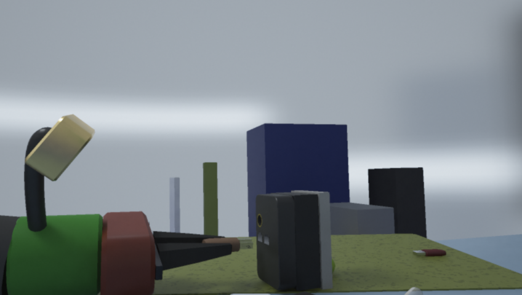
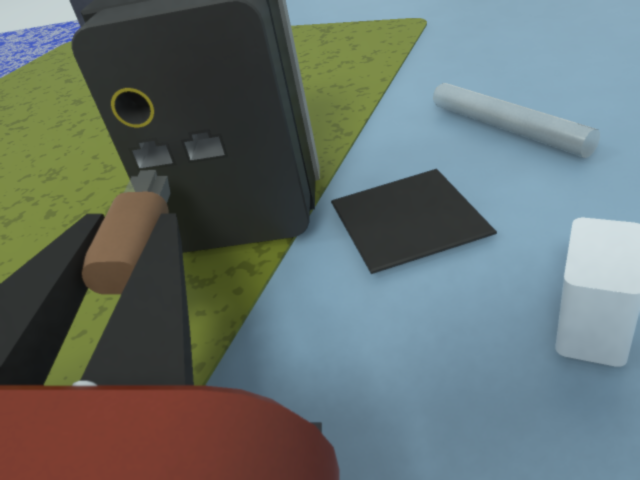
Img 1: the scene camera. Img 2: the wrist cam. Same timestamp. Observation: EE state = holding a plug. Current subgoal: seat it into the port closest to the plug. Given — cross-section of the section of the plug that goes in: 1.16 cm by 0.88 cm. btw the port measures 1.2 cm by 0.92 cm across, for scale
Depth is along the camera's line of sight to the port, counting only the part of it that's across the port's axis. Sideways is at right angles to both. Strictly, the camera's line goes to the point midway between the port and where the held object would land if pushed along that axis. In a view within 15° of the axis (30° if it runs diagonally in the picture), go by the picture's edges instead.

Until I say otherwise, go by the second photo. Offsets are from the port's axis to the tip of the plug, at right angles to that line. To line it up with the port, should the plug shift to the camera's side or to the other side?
the camera's side

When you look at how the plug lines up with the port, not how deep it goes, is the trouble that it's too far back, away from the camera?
Yes
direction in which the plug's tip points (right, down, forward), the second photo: [-0.05, -0.57, 0.82]
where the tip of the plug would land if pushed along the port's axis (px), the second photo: [158, 169]
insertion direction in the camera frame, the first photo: [0.94, 0.00, 0.34]
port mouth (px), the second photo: [152, 156]
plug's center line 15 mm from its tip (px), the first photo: [237, 244]
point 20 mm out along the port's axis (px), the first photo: [241, 239]
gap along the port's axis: 10.1 mm
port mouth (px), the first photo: [259, 237]

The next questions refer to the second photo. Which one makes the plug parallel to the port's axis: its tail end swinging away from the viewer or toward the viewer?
away

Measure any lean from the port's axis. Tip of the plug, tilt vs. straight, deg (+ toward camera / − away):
-4°

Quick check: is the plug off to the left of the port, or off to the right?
It's off to the right.

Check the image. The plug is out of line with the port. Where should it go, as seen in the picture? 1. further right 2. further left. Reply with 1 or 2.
2
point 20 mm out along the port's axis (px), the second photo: [137, 188]
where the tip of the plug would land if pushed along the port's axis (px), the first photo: [260, 242]
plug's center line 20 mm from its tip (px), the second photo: [137, 216]

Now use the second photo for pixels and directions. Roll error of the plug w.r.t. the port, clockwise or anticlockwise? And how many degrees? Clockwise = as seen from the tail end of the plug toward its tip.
10 degrees clockwise
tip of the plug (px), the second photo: [151, 184]
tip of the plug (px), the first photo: [251, 243]
